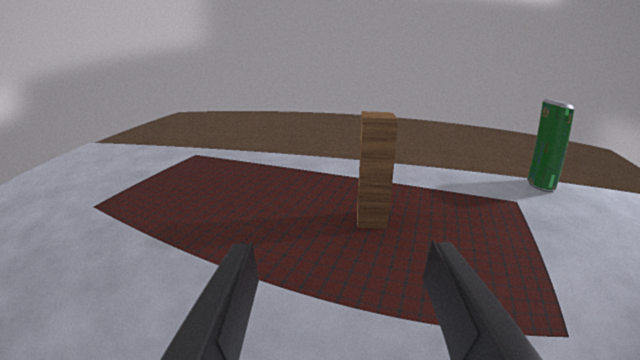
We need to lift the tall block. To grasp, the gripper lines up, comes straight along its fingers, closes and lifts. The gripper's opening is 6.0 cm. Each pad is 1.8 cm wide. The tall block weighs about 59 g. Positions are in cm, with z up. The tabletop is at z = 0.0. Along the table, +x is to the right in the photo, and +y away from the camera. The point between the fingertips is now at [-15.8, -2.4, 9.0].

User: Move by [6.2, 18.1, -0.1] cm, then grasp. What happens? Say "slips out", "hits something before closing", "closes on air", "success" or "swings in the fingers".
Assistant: hits something before closing
